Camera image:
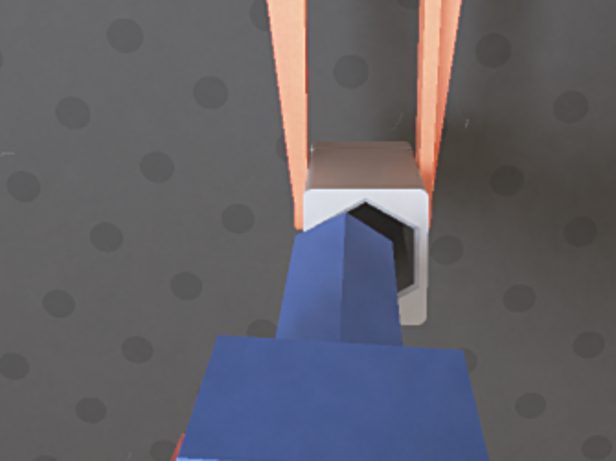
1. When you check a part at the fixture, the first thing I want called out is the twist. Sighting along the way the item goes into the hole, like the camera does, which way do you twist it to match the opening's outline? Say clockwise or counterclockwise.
counterclockwise
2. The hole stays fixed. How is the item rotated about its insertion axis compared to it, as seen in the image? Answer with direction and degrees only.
clockwise 3 degrees
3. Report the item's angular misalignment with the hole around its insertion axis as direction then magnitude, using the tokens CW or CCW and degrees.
CW 3
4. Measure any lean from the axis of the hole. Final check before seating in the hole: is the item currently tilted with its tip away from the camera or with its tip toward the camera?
It is tilted with its tip 2° toward the camera.
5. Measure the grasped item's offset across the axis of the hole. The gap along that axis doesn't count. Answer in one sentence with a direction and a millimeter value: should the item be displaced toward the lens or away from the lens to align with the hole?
It should be displaced 0.9 mm toward the lens.
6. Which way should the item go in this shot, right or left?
It should go right.
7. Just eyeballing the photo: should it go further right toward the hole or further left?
It should go further right.
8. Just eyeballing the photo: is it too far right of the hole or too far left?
It's too far left.
